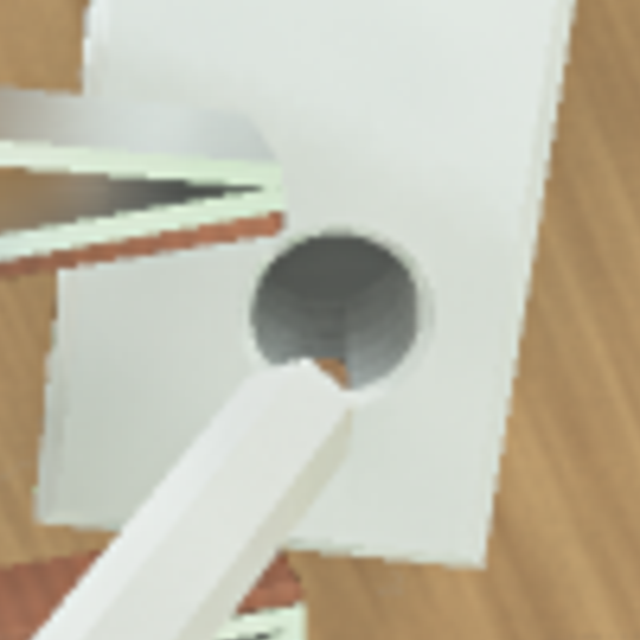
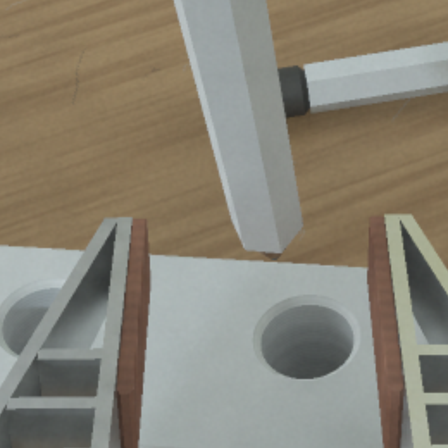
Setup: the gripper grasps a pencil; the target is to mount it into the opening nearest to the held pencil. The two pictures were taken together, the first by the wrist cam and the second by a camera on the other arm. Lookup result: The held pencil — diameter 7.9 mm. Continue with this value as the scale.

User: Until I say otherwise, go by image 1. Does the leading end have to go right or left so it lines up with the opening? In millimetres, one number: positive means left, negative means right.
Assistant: 0
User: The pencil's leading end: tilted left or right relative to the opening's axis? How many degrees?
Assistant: Right, 17°
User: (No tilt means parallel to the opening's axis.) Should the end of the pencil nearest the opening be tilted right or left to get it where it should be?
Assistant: left
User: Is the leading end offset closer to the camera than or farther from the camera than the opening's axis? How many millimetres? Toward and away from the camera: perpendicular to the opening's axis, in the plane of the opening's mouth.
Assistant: Closer, 2 mm
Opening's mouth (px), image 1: [335, 318]
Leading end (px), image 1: [340, 362]
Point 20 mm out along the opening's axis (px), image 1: [345, 422]
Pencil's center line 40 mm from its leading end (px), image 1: [148, 609]
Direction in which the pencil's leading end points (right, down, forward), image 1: [0.40, -0.42, 0.81]
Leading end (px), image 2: [274, 257]
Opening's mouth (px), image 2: [306, 337]
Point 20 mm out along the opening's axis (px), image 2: [292, 228]
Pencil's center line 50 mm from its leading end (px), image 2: [225, 29]
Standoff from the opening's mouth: 15 mm
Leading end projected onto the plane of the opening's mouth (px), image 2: [286, 339]
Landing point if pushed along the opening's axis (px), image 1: [332, 284]
